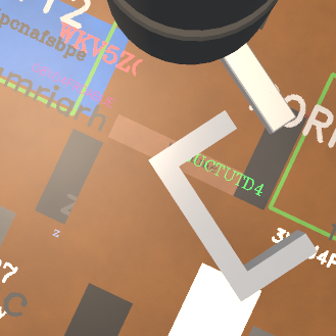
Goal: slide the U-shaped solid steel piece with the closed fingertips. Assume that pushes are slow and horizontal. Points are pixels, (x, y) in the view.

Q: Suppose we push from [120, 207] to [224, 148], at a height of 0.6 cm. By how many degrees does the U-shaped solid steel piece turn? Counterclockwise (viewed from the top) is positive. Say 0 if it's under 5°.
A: -35
